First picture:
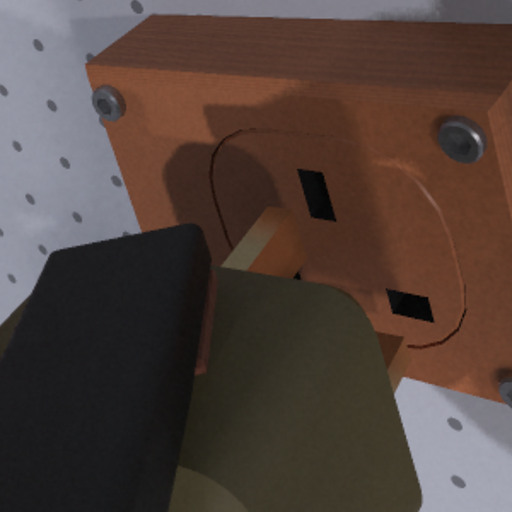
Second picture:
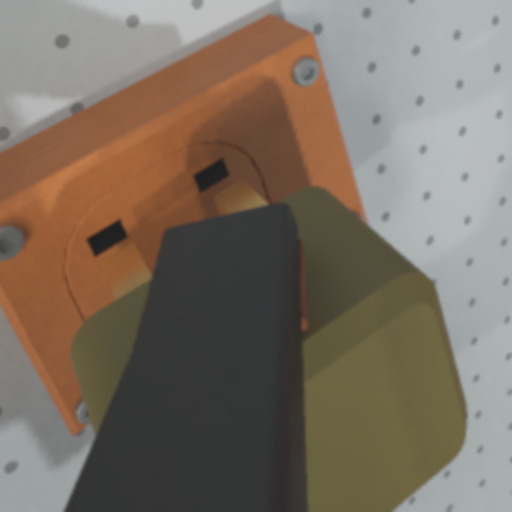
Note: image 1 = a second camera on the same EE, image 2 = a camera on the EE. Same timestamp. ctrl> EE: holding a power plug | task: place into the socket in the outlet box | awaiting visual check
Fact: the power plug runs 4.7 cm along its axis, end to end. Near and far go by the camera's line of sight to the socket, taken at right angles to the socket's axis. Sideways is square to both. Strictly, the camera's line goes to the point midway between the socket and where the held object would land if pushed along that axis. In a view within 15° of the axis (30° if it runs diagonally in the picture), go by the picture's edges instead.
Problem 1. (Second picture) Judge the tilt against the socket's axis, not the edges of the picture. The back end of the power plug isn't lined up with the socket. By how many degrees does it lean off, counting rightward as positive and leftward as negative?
-3°

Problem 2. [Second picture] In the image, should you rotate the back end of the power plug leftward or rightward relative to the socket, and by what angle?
Rightward, 3°
